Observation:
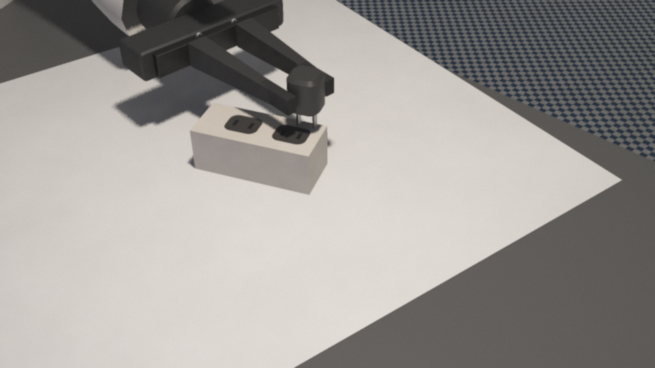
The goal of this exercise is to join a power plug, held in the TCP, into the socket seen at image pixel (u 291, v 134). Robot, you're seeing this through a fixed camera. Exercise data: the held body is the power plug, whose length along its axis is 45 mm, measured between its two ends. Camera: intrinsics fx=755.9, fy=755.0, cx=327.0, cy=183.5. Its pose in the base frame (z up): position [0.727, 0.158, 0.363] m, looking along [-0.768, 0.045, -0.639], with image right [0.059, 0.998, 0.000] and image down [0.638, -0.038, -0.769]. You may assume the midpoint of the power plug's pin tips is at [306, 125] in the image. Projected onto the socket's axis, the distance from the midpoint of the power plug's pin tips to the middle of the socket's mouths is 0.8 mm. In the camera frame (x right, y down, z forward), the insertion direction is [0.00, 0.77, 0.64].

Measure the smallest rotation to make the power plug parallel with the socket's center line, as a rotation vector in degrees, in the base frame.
[0, 0, 0]
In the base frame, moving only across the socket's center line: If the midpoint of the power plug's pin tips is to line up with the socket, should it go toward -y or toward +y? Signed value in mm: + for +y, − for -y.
-12
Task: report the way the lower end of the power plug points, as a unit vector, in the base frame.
[0.00, 0.00, -1.00]
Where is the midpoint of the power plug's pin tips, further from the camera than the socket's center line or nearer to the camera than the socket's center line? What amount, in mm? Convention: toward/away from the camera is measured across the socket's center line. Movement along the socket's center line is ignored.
Further, 10 mm
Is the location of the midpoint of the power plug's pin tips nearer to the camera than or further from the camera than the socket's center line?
Further
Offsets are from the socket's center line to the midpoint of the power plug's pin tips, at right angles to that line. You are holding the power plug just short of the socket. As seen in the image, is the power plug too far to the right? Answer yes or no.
Yes
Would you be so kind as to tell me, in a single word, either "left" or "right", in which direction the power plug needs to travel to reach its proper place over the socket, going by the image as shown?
left
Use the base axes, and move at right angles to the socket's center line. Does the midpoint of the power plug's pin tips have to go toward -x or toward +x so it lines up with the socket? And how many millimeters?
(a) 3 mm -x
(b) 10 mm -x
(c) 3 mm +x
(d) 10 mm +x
d
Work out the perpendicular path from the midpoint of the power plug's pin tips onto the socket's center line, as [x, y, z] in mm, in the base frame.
[9.9, -11.9, 0.0]
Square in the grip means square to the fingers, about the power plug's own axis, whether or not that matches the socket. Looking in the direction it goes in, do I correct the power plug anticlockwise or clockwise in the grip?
clockwise
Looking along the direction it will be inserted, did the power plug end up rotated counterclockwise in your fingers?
Yes
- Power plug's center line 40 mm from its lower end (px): [305, 79]
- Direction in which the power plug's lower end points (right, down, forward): [0.00, 0.77, 0.64]
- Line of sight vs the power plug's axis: 55°
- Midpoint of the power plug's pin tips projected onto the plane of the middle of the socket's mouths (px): [306, 126]
